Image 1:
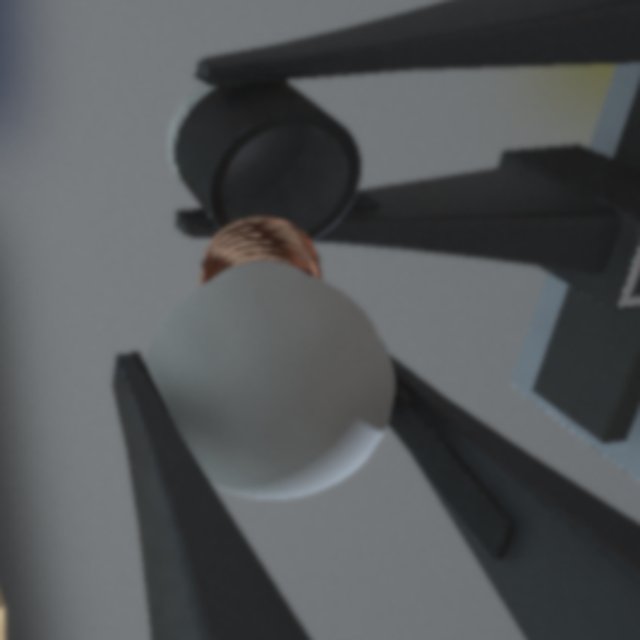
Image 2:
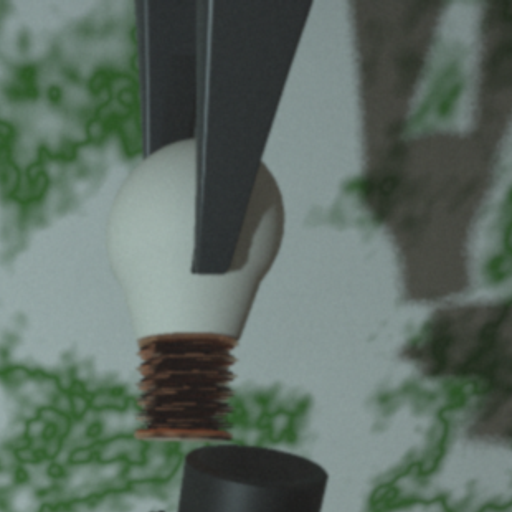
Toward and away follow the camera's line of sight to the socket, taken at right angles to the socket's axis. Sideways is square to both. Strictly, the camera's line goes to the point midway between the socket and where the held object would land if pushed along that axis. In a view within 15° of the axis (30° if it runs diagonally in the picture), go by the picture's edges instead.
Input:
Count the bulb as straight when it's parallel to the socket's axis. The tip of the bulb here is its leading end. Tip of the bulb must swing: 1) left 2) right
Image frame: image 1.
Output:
1
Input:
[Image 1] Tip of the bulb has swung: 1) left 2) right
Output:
2
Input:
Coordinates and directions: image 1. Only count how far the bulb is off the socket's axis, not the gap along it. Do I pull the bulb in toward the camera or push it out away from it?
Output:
Pull it in toward the camera, 6.7 mm.
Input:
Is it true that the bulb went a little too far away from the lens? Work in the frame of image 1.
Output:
Yes
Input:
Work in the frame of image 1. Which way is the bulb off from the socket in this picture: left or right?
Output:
left
